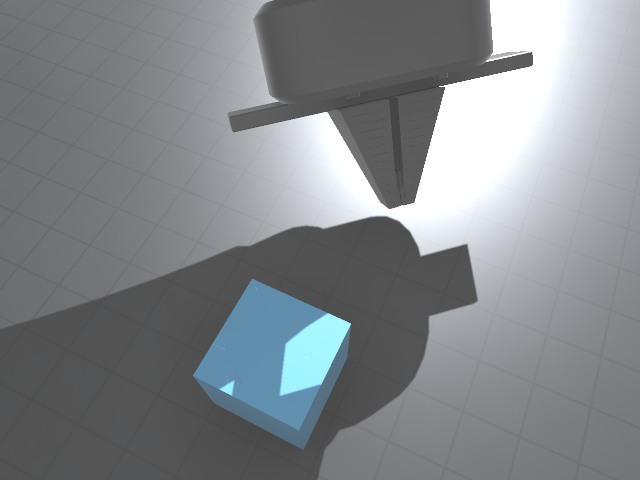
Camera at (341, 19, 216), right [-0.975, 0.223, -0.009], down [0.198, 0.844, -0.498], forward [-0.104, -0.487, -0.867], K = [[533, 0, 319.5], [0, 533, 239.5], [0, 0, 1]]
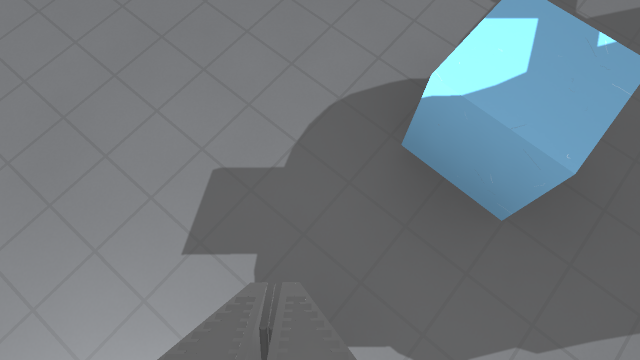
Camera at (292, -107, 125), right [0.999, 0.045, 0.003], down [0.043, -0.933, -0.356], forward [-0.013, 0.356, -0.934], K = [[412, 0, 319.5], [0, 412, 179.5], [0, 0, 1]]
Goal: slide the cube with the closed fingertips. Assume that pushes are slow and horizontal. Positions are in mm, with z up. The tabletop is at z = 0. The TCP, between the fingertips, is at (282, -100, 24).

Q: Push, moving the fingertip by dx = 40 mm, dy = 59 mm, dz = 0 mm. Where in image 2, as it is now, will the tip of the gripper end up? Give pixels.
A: (432, 97)

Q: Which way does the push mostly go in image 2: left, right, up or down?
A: up

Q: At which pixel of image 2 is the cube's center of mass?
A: (509, 110)

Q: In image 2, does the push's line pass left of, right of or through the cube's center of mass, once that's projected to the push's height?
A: Left of it

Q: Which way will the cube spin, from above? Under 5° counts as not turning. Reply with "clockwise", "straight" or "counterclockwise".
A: clockwise

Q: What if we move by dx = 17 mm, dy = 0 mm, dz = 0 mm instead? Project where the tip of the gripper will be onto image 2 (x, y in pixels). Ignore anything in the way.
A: (348, 307)

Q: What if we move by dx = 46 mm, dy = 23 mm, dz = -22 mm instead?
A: (441, 236)

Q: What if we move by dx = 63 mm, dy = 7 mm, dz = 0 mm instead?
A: (539, 287)
